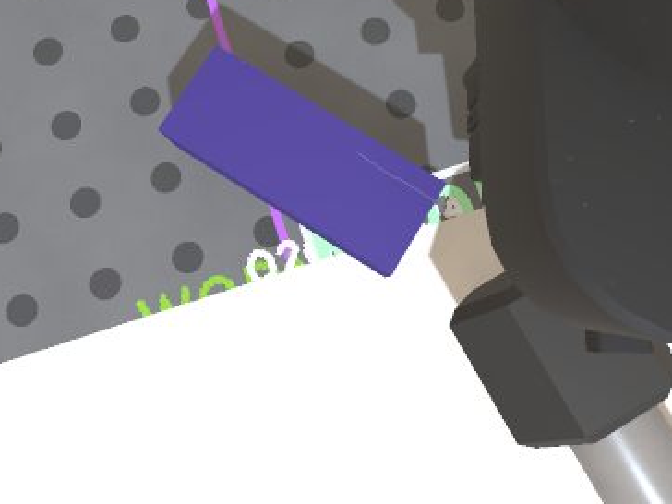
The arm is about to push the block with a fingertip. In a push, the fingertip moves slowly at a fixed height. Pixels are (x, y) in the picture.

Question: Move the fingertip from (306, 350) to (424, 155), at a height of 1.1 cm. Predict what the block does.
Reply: It slides, and turns counterclockwise by about 60° (seen from above).
